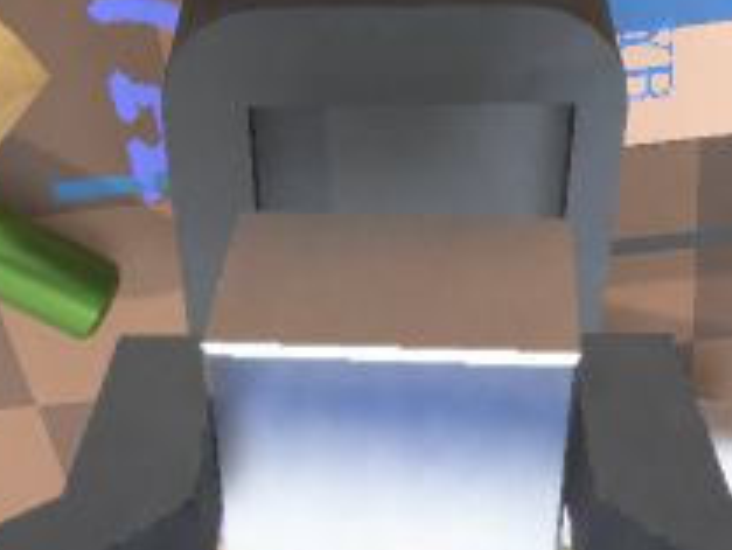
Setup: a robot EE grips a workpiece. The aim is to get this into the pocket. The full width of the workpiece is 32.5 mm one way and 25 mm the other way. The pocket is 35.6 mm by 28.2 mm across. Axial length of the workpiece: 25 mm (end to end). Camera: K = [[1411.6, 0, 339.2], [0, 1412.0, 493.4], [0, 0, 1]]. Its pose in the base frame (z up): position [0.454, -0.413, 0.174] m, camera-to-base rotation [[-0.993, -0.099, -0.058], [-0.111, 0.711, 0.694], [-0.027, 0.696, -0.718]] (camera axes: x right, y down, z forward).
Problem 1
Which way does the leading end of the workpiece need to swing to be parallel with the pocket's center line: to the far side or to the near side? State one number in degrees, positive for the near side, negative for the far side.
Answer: 4

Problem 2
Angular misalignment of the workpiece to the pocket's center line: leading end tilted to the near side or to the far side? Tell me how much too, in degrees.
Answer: Far side, 4°

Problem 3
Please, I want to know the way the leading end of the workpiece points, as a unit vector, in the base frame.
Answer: [-0.07, 0.06, -1.00]

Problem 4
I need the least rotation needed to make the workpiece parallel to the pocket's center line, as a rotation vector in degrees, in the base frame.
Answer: [-4, -4, 0]

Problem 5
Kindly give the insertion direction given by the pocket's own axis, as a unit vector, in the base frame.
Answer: [0.00, 0.00, -1.00]

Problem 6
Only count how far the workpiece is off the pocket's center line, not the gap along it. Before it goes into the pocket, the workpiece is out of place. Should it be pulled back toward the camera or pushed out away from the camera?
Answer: Pushed out

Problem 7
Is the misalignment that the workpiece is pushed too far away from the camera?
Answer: No

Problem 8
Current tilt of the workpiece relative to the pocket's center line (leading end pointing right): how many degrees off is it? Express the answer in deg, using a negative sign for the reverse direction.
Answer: 3

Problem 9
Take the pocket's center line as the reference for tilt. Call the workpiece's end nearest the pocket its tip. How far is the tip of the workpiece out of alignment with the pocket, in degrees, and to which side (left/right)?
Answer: 3 degrees, right
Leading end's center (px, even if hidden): (402, 319)
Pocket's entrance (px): (410, 216)
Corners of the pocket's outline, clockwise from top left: (247, 106), (576, 103), (555, 314), (263, 315)
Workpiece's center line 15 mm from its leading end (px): (394, 405)
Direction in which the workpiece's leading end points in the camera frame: [0.09, -0.64, 0.76]
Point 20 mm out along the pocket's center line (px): (411, 321)
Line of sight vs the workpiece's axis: 33°
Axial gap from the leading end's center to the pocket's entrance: 20.9 mm
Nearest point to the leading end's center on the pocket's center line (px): (411, 327)
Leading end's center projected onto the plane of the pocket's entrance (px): (402, 209)
